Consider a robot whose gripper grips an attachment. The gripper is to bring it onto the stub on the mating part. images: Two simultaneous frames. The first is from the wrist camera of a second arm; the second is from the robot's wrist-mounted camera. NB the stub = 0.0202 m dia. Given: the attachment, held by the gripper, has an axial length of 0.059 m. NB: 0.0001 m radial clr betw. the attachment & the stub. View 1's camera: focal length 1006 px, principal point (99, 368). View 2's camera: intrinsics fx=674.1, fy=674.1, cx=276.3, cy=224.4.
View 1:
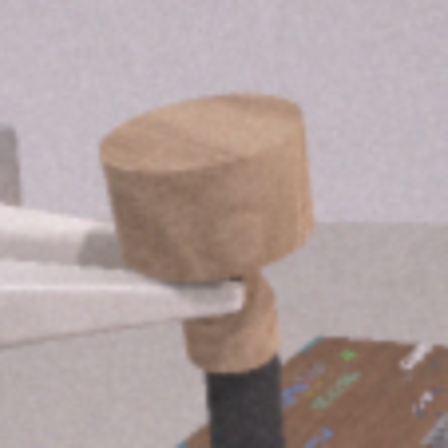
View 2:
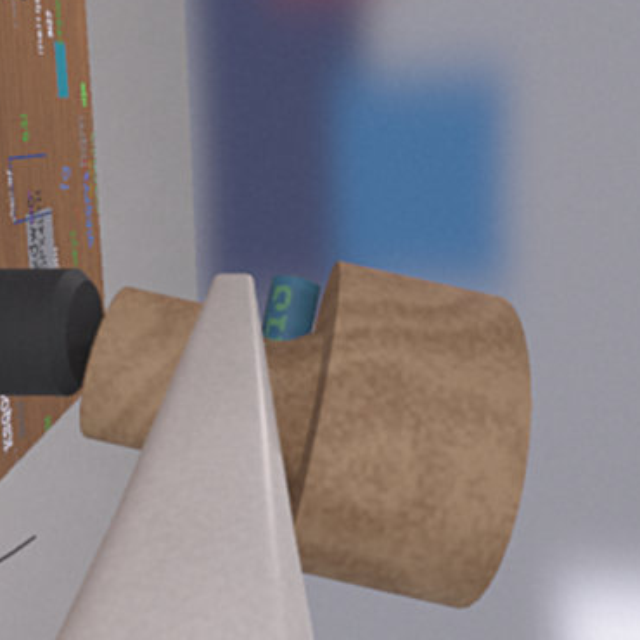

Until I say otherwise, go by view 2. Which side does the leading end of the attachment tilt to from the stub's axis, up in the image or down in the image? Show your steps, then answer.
Leading end at (107, 360)
50 mm back along its center line: (414, 429)
If it were straight, that would be at (425, 361)
The difference has a component of 70.3 px down in the image
At about 6.62 px/mm, that's 70.3 / 6.62 = 10.6 mm
Its tail end leans asin(10.6 / 50) = 12° that way, so its leading end points up in the image
Answer: up
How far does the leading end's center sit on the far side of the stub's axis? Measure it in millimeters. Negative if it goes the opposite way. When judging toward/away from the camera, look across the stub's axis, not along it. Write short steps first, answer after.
View 2: leading end at (107, 360), stub at (86, 331)
View 1: leading end at (233, 348), stub at (241, 352)
Let g be the gap along the axis, d the offset away from view 2's camera, and s the offset downward in view 2
s ≈ 4.5 mm
In view 2 it looks 3.4 mm out along the axis: 0.93 g + 0.36 d - 0.01 s = 3.4
In view 1 it looks -1.9 mm across the axis (right is positive): 0.7 d - 0.71 s = -1.9
Solving: g = 3.0 mm, d = 1.8 mm
Answer: 1.8
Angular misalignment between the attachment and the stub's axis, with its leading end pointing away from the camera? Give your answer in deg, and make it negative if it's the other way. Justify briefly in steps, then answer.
If it were straight, the attachment would be seen about 71° from end-on
It's seen about 78° from end-on
Its tail end leans 78 - 71 = 7° away from the camera, so its leading end points towards the camera
Answer: -7
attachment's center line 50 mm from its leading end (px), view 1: (204, 166)
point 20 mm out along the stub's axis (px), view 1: (236, 278)
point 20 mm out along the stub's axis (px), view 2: (211, 331)
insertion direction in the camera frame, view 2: [-1.00, 0.01, 0.09]
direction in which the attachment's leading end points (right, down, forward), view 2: [-0.98, -0.21, 0.02]
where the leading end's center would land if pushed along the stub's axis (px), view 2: (89, 360)
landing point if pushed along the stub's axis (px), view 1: (234, 358)
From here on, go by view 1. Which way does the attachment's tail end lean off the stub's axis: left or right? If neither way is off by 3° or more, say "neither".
left
